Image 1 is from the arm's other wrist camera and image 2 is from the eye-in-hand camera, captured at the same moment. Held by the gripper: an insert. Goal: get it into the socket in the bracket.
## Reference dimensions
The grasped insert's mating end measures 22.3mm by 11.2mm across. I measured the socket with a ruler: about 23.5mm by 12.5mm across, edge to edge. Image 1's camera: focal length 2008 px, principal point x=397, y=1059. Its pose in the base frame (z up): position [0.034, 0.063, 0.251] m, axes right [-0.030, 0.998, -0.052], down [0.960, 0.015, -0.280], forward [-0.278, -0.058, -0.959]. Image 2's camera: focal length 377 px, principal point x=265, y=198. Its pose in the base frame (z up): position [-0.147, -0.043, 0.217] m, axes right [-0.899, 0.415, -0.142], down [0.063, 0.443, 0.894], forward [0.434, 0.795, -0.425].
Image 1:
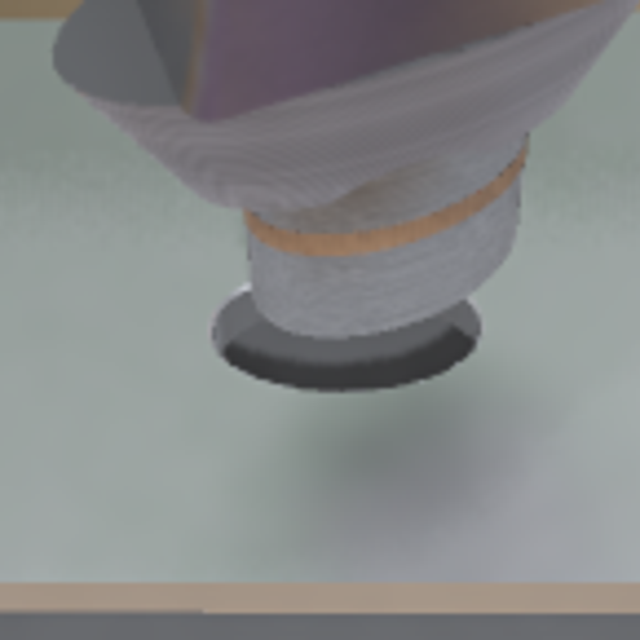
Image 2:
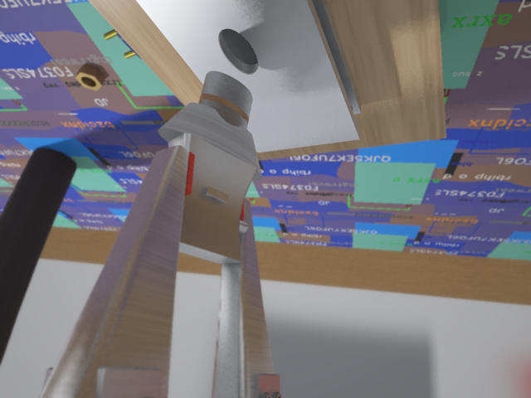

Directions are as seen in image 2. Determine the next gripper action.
Swing the insert's tail end 5° nearer to the camera, pivoting on its leading end. Roll it 22° clockwise, as seen from its tail end. Move the insert 6 mm nearer to the camera. Then slide it straight in.

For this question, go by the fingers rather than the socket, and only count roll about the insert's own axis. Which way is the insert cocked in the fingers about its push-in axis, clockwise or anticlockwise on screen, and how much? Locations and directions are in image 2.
anticlockwise, 21°
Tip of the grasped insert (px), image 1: x=384, y=269
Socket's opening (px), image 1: x=345, y=326
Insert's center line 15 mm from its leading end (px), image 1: x=387, y=142
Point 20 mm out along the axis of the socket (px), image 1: x=326, y=164
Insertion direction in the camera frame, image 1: [0.05, 0.28, 0.96]
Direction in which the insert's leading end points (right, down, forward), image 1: [-0.02, 0.23, 0.97]
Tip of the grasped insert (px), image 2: x=230, y=86
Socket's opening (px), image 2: x=239, y=53
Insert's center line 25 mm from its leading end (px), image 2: x=218, y=140
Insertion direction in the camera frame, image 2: [0.14, -0.89, 0.42]
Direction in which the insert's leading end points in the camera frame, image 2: [0.15, -0.93, 0.35]
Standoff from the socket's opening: 13 mm
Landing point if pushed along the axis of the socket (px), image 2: x=235, y=62
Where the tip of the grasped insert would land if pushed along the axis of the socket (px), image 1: x=392, y=364

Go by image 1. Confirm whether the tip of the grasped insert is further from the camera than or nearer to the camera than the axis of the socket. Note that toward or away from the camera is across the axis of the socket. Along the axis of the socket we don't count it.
Nearer

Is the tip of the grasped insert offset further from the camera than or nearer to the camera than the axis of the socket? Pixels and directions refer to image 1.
Nearer

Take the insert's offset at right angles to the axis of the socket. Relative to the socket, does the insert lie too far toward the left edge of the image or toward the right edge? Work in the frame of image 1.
It lies too far toward the right edge.

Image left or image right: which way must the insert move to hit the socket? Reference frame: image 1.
Image left
